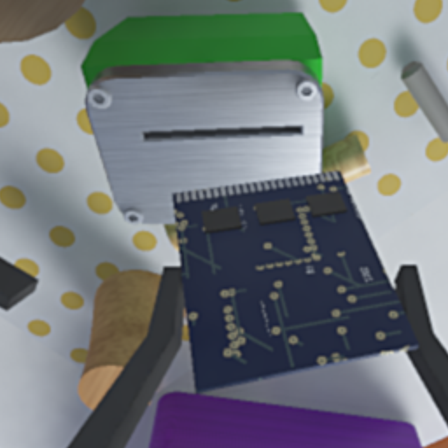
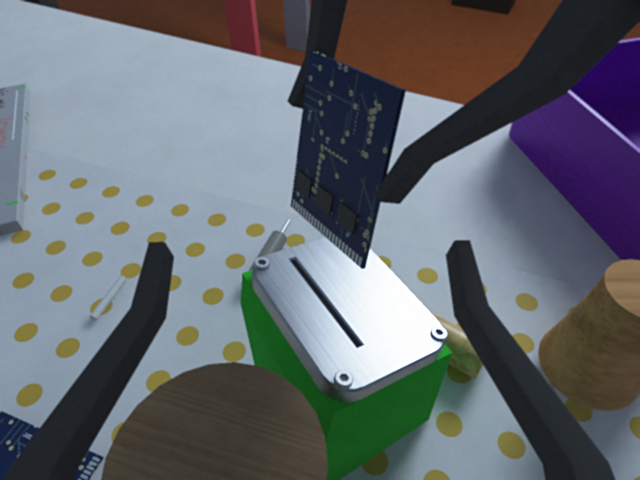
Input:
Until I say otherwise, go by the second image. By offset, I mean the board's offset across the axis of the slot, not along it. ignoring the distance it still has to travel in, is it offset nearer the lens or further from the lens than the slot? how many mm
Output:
further from the lens, 10 mm
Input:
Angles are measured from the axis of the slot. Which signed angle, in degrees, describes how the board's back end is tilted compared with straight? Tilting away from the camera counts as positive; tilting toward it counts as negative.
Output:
+10°
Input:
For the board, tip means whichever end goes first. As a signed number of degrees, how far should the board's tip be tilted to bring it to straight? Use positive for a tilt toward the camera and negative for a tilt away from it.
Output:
-10°
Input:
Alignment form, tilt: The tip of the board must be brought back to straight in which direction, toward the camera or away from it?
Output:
The tip must be brought back 10° away from the camera.
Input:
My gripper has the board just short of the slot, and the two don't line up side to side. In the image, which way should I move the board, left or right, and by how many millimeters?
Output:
Right, 5 mm
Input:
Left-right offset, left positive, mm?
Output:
5 mm
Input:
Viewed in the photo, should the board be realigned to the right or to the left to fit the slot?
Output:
Right
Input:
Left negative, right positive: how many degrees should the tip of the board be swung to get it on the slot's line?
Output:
-2°
